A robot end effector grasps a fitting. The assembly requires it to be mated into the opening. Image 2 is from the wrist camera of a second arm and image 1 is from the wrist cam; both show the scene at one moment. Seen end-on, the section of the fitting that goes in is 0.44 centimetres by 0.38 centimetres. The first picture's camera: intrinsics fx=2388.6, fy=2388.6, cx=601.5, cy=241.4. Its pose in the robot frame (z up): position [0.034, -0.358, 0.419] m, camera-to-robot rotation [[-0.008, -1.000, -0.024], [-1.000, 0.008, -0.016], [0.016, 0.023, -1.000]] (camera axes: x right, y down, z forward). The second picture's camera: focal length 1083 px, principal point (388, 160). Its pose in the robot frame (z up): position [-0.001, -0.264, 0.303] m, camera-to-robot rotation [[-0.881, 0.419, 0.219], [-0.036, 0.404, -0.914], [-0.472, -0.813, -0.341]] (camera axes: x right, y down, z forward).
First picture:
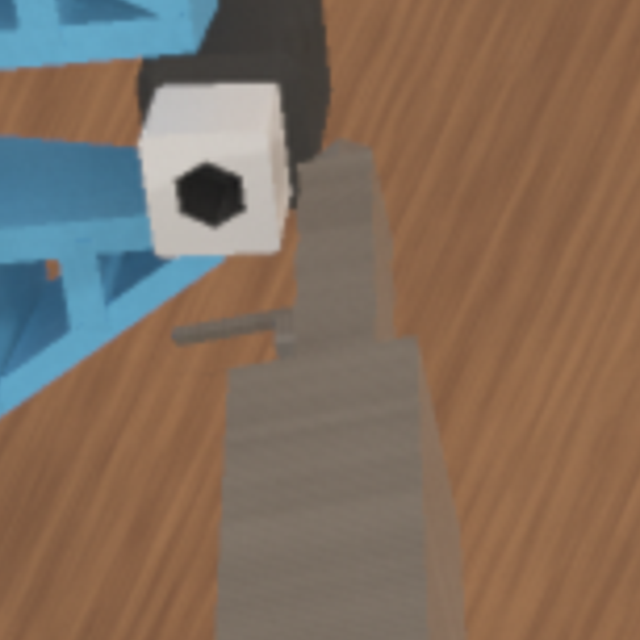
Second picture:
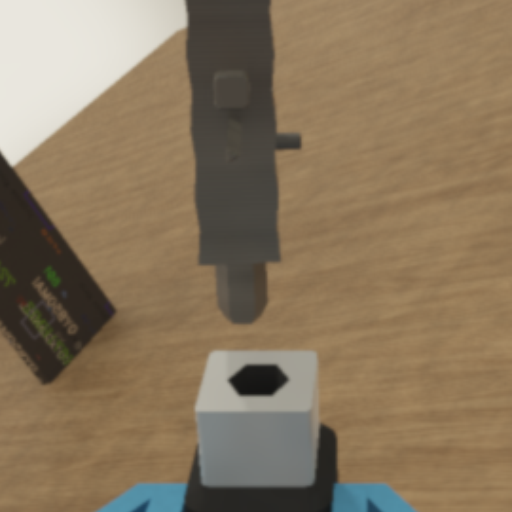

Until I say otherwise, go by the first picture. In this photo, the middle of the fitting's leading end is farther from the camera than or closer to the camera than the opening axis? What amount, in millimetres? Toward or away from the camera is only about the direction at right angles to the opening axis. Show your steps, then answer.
The first picture: tip at (345, 159), opening at (210, 194)
The second picture: tip at (243, 316), opening at (258, 379)
Let g be the gap along the axis, d the offset away from the first picture's camera, and s the offset to the right in the first picture
s ≈ 7.9 mm
In the first picture it looks -4.3 mm out along the axis: 0.49 g + 0.87 d - 0.05 s = -4.3
In the second picture it looks 5.5 mm out along the axis: 0.82 g - 0.24 d + 0.52 s = 5.5
Solving: g = 0.3 mm, d = -4.7 mm
=> 4.7 mm closer
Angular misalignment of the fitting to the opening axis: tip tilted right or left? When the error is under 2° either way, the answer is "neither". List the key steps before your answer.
Tip at (345, 159)
30 mm back along its center line: (346, 421)
If it were straight, that would be at (303, 421)
The difference has a component of 42.8 px right
At about 18.96 px/mm, that's 42.8 / 18.96 = 2.3 mm
Its rear end leans asin(2.3 / 30) = 4° that way, so its tip points left
=> left
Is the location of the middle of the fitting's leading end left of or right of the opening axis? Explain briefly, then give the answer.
Tip at (345, 159), opening at (210, 194)
Gap along the axis ≈ 0.3 mm
Pushed straight in, it lands at (346, 157)
Its miss has a component of 125.0 px right
Scale that way ≈ 15.73 px/mm
Offset = 125.0 / 15.73 = 7.9 mm
=> right
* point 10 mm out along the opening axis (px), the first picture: (189, 273)
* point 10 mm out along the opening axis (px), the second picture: (252, 270)
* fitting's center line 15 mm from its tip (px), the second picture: (235, 153)
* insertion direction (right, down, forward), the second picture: [0.00, 0.91, 0.40]
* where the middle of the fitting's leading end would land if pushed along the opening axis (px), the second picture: (243, 319)
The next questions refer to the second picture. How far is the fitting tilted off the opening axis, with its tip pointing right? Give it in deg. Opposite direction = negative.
-1
